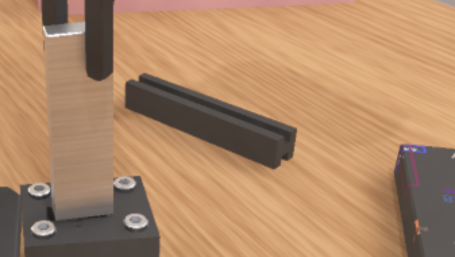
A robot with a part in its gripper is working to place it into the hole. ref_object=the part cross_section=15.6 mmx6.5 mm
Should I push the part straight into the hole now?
Not yet. Roll the part 5° clockwise, as seen from its tail end. Shift the part 1.6 mm left and 2.3 mm to the far side. Then push it straight in.
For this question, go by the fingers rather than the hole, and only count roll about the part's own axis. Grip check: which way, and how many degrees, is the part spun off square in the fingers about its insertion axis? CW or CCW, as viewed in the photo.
CW 31°
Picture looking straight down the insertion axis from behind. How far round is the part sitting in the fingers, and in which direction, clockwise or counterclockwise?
31° clockwise
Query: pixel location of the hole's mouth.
[76, 210]
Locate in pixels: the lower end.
[82, 210]
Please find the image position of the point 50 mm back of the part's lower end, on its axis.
[78, 36]
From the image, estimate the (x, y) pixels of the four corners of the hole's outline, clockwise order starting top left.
[46, 205], [103, 201], [107, 215], [48, 219]
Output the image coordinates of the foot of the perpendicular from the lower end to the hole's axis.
[76, 206]
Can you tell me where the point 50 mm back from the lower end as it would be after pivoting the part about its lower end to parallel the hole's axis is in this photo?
[78, 36]
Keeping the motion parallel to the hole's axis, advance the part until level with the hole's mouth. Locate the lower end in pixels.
[82, 215]
